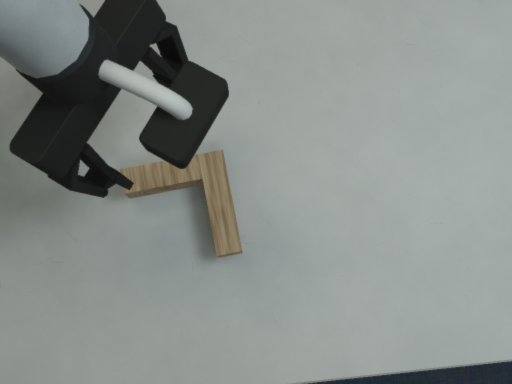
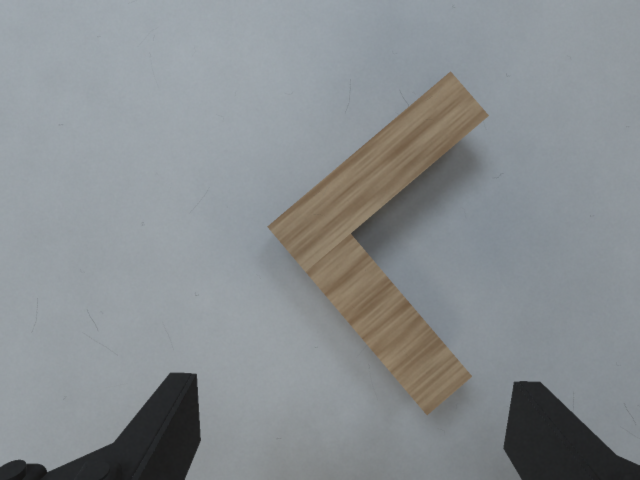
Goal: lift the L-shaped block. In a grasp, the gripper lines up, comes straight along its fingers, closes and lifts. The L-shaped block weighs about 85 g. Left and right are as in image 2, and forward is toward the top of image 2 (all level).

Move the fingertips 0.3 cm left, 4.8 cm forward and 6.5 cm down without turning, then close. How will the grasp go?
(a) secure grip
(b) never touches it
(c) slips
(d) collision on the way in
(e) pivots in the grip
a

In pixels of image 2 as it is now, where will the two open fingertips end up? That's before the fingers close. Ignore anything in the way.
(238, 238) and (429, 243)

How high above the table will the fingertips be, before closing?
2.0 cm

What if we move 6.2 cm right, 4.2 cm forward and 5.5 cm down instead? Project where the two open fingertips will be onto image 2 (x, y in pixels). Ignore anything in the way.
(388, 253) and (591, 258)

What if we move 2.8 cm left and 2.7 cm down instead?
(143, 375) and (389, 381)

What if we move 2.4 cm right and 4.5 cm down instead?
(296, 360) and (514, 366)

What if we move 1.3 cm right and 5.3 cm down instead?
(270, 354) and (476, 359)
